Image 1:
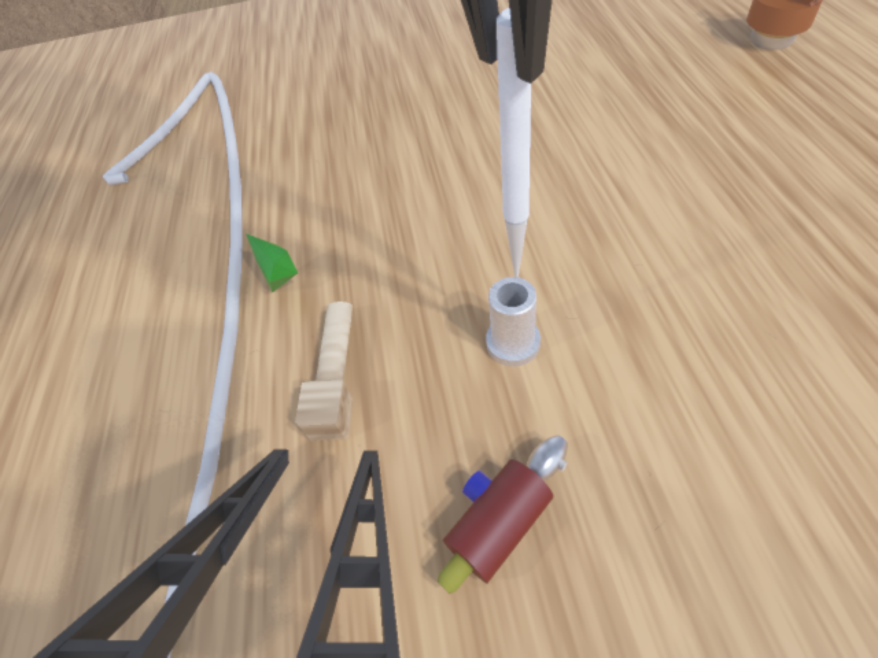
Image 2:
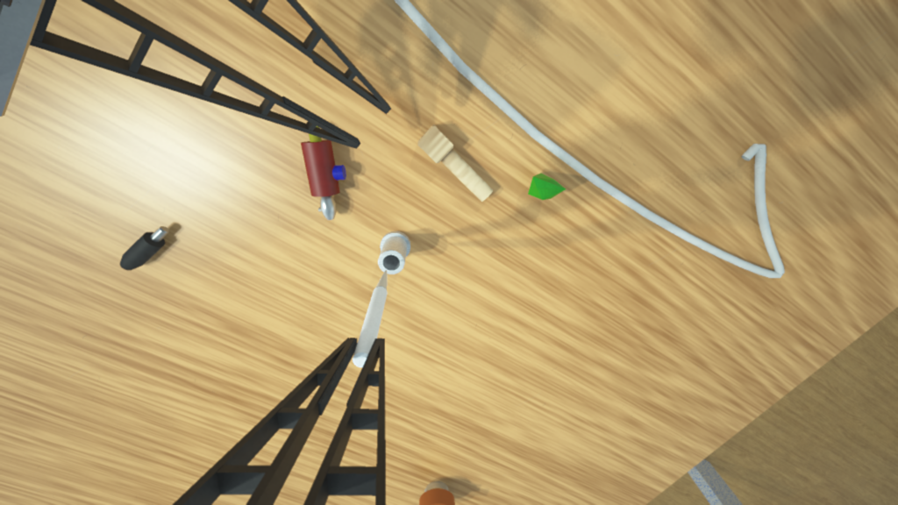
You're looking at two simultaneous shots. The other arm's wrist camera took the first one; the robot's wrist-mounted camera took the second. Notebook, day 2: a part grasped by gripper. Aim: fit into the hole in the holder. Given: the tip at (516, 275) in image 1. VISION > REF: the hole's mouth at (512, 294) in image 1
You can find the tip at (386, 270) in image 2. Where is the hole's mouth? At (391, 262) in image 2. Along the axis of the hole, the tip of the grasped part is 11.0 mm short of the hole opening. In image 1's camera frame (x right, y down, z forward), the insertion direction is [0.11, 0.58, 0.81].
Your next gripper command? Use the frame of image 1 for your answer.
It's lined up and straight, so guide it straight in.
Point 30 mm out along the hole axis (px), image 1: (511, 228)
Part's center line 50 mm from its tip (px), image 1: (515, 134)
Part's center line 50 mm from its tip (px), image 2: (372, 320)
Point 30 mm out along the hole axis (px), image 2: (385, 286)
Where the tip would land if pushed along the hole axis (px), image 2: (388, 262)
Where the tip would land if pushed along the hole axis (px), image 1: (516, 297)
